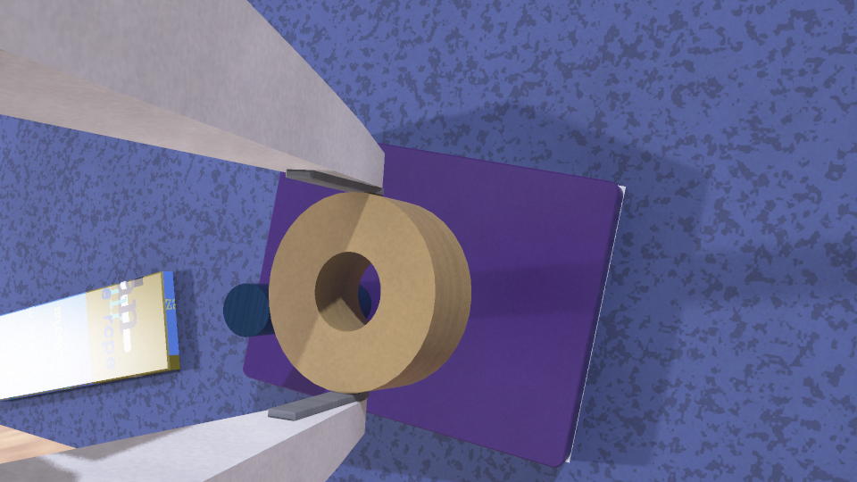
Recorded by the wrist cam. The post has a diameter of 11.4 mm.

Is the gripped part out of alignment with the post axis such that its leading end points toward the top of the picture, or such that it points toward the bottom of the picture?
down
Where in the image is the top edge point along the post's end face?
(245, 283)
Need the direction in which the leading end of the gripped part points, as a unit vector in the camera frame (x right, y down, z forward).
[0.49, 0.08, 0.87]
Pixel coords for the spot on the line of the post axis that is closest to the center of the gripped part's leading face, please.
(228, 311)
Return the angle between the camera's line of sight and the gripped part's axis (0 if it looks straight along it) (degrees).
31.8°
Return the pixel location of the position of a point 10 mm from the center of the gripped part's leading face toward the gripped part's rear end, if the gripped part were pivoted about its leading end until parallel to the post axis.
(366, 294)
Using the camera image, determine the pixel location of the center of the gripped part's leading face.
(388, 293)
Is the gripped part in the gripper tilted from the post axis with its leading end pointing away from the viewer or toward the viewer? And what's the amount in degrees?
toward, 8.6°
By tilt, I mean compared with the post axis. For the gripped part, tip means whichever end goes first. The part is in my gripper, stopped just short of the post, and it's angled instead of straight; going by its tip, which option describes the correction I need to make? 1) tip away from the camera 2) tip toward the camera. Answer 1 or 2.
1
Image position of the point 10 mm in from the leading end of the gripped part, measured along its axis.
(359, 292)
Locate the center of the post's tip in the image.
(246, 310)
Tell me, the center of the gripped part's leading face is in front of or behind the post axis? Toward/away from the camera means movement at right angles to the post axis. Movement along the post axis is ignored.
in front
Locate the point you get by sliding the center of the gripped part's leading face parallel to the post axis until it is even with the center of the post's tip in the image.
(401, 292)
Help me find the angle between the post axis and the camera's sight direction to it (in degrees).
32.8°
